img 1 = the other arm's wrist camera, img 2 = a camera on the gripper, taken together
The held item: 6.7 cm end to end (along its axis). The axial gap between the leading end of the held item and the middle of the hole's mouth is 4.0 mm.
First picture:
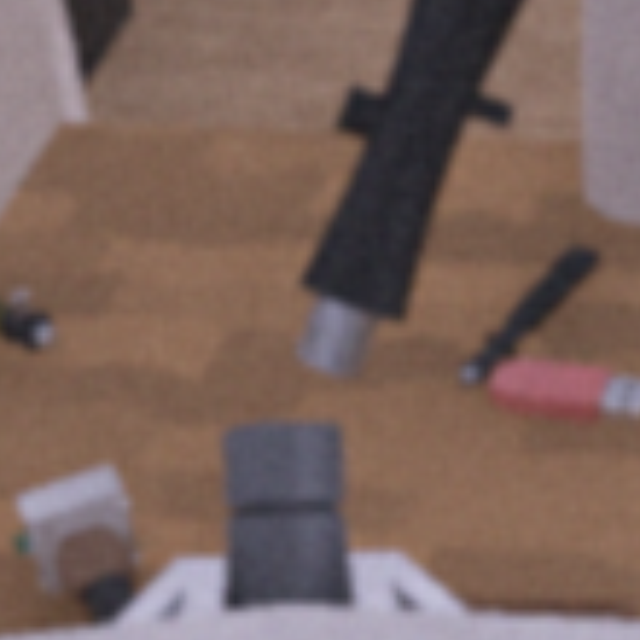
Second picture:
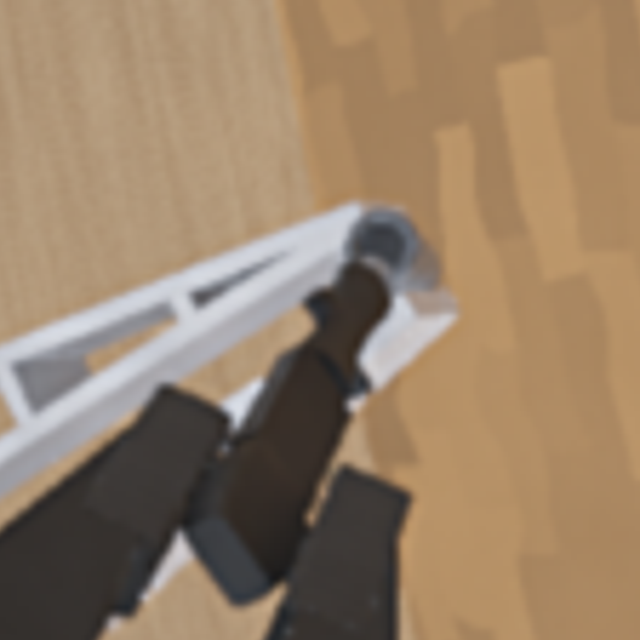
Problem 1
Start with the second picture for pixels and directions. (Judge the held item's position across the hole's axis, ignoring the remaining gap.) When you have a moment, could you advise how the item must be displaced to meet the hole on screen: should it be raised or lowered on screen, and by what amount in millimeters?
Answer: Raised, 4 mm
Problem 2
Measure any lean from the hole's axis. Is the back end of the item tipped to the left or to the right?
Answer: left
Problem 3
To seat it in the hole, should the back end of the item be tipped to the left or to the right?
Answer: right
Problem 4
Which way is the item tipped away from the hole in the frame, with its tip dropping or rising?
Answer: rising
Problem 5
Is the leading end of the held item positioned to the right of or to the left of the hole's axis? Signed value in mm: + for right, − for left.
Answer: 0
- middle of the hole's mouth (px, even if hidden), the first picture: (282, 427)
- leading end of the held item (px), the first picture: (326, 367)
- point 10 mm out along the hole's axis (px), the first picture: (277, 293)
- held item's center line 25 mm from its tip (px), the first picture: (453, 31)
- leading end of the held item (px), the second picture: (370, 277)
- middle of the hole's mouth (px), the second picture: (380, 246)
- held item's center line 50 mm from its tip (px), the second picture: (272, 472)
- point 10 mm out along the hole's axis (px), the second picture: (367, 234)
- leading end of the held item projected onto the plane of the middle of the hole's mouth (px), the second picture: (376, 281)
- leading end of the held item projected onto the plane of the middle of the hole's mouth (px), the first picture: (328, 421)
